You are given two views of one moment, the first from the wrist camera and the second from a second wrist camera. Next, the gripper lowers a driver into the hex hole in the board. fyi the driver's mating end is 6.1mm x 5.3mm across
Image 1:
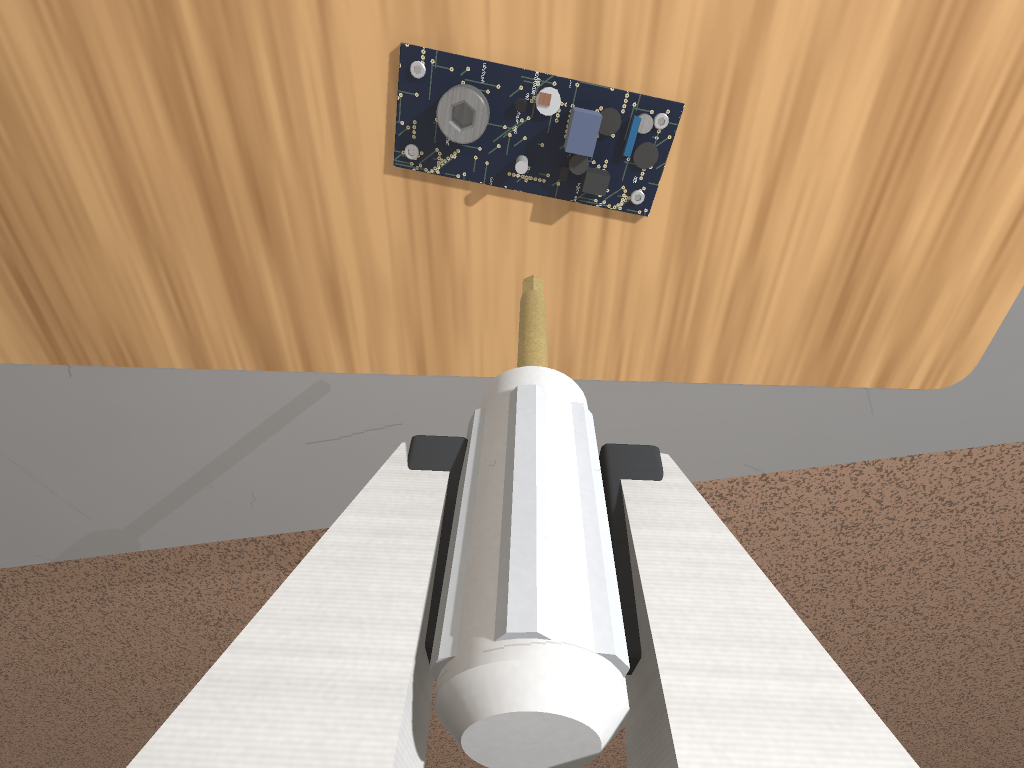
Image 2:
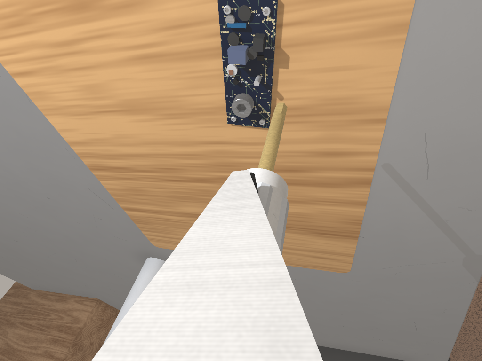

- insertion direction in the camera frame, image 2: [0.24, -0.72, 0.65]
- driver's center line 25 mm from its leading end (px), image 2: (273, 137)
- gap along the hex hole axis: 36 mm
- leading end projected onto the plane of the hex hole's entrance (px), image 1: (533, 237)
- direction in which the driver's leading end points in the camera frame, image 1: [0.03, -0.56, 0.83]
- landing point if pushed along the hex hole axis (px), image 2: (289, 74)
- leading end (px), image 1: (532, 285)
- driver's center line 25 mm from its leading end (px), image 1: (532, 331)
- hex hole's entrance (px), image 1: (462, 116)
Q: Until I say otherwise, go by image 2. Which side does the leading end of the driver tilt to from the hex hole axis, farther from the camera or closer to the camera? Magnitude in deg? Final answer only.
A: 0.0°
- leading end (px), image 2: (281, 107)
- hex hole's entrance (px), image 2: (241, 108)
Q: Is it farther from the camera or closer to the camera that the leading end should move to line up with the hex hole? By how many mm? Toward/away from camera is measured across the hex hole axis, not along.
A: 34 mm farther
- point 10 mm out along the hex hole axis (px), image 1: (457, 122)
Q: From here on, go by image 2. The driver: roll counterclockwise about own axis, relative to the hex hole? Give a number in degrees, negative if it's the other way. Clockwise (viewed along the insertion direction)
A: 8.7
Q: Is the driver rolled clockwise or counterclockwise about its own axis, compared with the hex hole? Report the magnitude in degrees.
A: 8.7° counterclockwise
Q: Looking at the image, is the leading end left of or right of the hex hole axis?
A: right
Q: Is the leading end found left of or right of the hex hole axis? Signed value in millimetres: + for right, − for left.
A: 22
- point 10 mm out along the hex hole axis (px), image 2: (237, 116)
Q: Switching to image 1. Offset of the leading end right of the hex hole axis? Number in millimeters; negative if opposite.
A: 21
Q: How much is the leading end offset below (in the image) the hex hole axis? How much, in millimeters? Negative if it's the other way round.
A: 35
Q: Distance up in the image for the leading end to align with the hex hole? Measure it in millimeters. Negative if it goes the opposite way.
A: 35
